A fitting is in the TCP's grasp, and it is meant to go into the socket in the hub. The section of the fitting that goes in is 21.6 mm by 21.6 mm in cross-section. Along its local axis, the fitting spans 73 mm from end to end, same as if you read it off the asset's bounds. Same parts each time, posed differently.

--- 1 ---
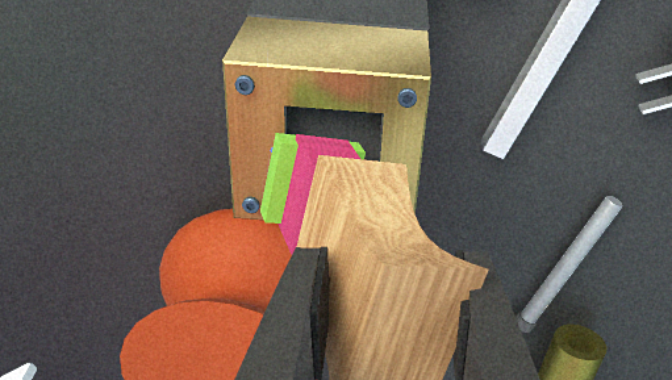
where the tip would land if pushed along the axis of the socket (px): [308, 153]
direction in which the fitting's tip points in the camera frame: [-0.34, -0.60, 0.73]
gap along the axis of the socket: 8.8 mm

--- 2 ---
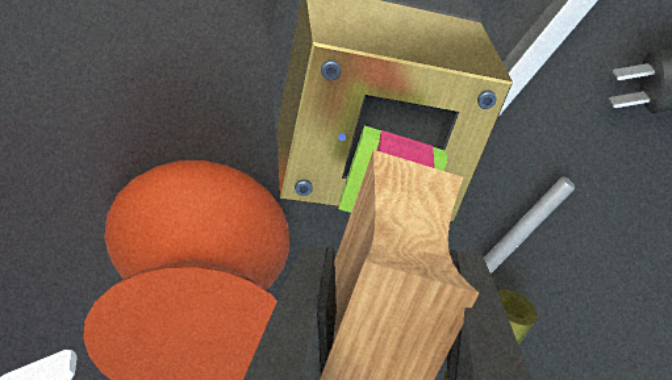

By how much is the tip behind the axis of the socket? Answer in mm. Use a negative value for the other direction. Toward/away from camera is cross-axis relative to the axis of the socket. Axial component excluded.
1.7

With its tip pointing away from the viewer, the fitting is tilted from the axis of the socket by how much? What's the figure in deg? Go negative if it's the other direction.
9
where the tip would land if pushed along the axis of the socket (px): [388, 154]
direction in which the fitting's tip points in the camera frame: [0.02, -0.62, 0.78]
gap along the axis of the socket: 6.2 mm

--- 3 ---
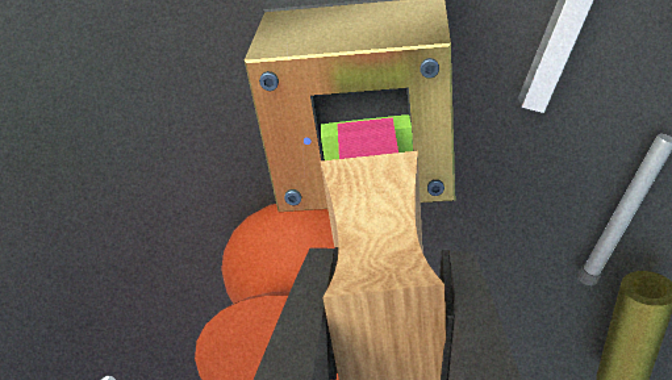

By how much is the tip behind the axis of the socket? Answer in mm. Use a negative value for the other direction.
-1.9

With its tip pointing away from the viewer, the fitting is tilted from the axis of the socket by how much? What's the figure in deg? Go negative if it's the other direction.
-3
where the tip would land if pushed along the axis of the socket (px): [369, 130]
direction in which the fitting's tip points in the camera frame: [-0.07, -0.70, 0.71]
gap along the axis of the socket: 10.0 mm

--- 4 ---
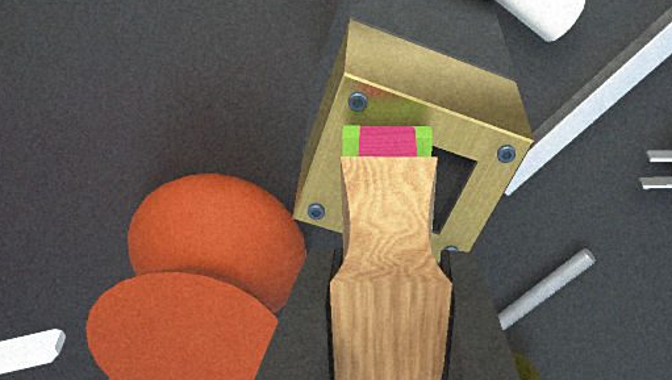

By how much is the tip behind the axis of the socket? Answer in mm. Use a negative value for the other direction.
-10.3

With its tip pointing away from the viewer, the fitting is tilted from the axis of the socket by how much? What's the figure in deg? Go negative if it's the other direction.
-1
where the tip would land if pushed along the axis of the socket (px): [386, 152]
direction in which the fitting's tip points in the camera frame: [0.00, -0.67, 0.74]
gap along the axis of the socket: 1.7 mm

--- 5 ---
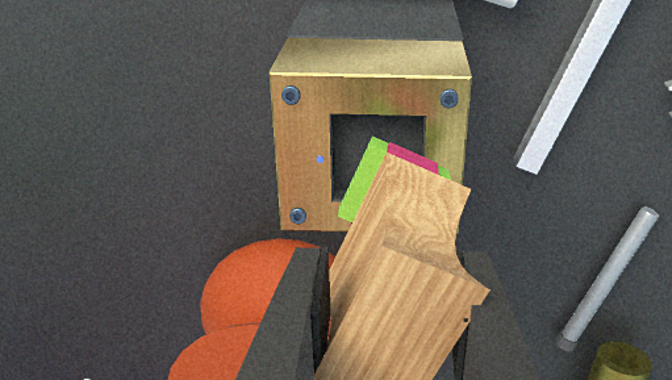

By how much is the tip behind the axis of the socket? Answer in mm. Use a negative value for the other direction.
2.5

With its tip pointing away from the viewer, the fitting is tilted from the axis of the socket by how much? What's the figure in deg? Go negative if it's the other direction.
0
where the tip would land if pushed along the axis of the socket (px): [393, 169]
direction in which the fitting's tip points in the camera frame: [0.02, -0.55, 0.83]
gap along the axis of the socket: 8.3 mm

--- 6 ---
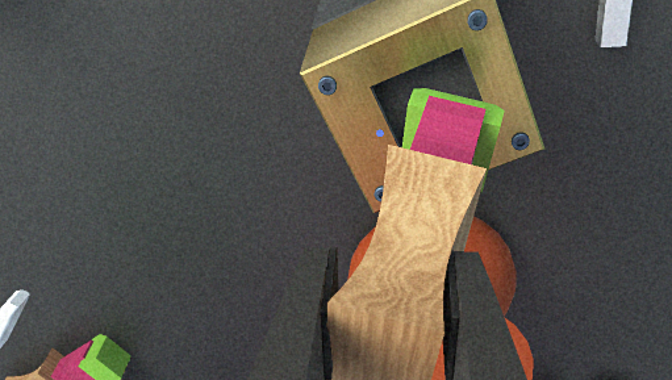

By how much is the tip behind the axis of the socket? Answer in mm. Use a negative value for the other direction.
-2.1

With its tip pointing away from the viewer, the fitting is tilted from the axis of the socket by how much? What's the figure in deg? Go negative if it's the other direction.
-14
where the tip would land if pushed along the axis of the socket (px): [451, 100]
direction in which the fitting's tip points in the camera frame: [0.26, -0.78, 0.56]
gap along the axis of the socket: 14.4 mm

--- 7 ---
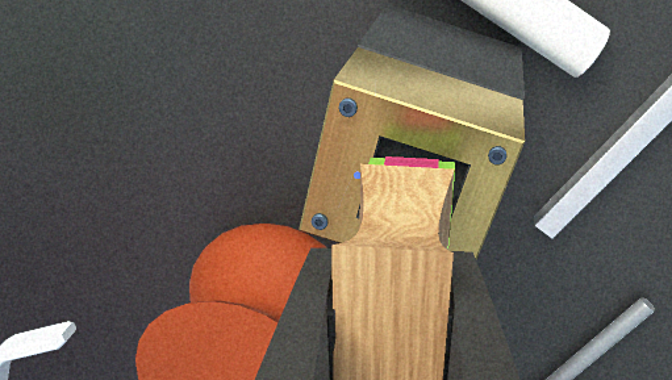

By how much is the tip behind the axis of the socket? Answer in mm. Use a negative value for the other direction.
-2.2

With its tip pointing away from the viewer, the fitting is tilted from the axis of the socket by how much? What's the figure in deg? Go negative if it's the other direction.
3
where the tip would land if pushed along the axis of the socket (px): [413, 185]
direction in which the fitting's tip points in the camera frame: [0.09, -0.50, 0.86]
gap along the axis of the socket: 5.4 mm

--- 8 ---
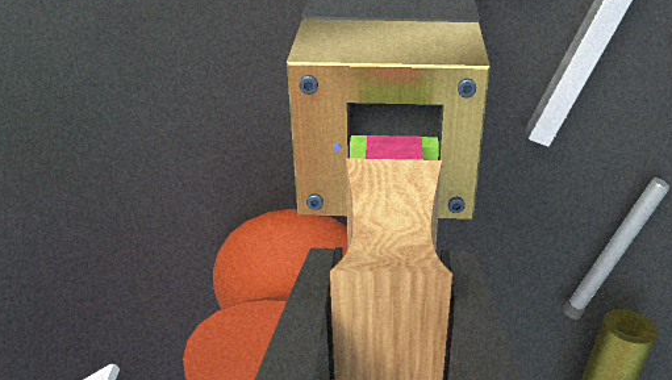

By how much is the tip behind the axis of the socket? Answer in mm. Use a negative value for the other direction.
0.0

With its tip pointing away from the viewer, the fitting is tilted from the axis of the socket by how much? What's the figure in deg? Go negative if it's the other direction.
0
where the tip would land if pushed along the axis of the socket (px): [394, 148]
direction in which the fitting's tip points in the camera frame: [0.02, -0.62, 0.78]
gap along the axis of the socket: 11.2 mm
